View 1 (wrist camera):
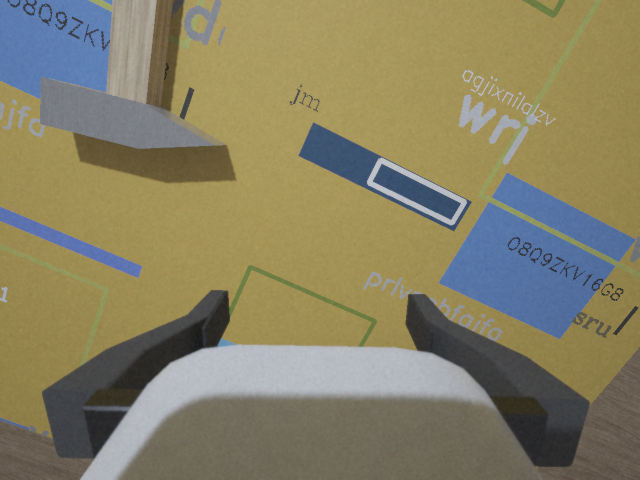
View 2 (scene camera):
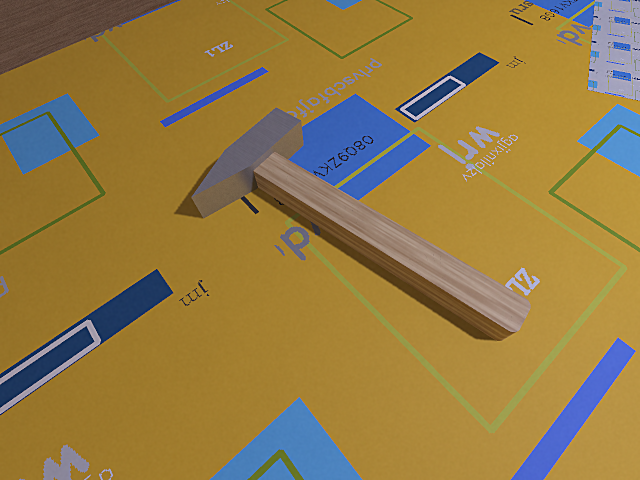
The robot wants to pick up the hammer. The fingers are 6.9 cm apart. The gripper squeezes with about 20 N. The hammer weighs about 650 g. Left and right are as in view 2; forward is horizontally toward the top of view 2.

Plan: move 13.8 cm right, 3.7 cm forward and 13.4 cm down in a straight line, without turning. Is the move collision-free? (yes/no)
no
